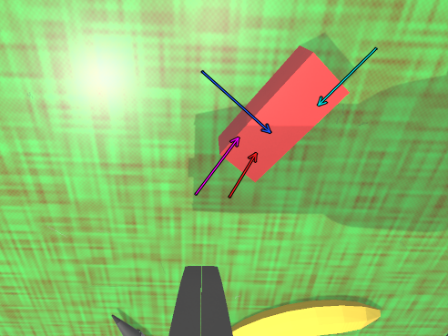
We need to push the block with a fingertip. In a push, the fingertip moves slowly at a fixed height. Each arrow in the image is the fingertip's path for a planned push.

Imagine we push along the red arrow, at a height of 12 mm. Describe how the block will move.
It slides along with almost no turn.
